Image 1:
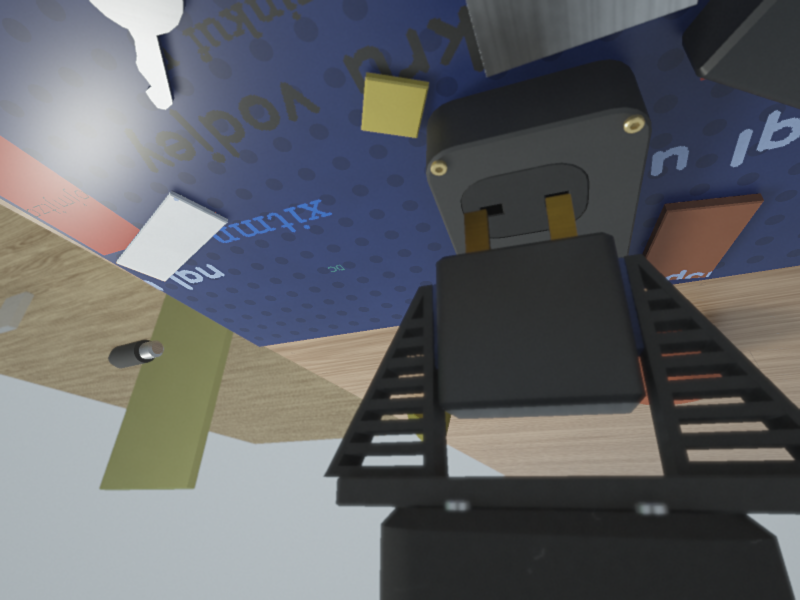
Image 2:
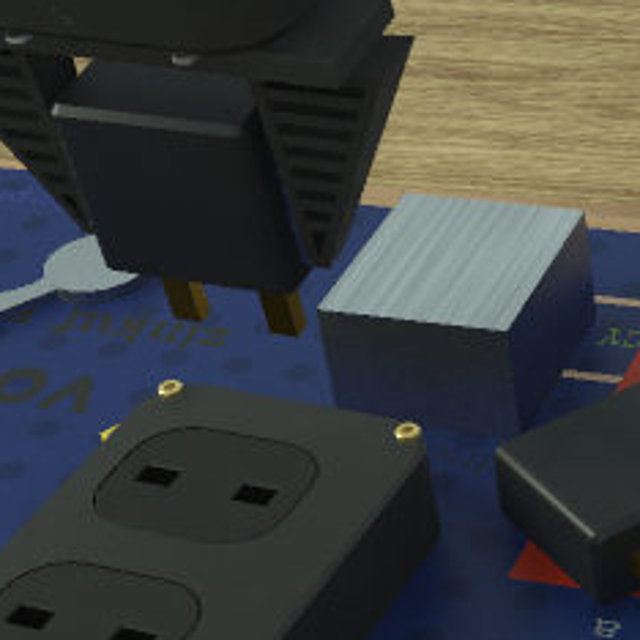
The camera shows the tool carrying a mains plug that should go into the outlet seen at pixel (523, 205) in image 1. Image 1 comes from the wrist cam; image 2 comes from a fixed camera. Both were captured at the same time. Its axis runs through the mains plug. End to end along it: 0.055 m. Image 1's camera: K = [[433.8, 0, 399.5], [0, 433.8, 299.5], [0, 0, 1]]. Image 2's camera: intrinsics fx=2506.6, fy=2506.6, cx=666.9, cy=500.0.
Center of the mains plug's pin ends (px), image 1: (515, 206)
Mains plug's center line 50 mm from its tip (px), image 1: (535, 388)
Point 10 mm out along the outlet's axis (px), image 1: (526, 228)
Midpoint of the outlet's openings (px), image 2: (206, 483)
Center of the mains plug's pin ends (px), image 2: (241, 323)
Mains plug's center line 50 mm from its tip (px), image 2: (173, 114)
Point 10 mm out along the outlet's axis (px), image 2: (196, 442)
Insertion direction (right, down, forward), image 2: [0.08, 0.79, 0.60]
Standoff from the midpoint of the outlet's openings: 21 mm
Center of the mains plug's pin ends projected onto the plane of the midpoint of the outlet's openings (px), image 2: (260, 410)
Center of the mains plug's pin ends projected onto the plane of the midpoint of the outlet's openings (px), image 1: (509, 152)

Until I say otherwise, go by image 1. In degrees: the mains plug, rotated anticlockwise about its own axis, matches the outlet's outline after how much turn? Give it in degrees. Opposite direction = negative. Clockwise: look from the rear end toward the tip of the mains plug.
-1

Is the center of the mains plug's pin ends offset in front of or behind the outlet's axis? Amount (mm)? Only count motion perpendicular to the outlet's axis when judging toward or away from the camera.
In front, 25 mm

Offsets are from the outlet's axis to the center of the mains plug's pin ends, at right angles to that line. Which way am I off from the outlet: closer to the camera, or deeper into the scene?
Closer to the camera.

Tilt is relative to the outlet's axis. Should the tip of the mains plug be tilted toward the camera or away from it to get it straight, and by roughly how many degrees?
Away from the camera, 7°

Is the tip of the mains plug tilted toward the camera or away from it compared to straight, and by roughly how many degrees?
Toward the camera, 7°
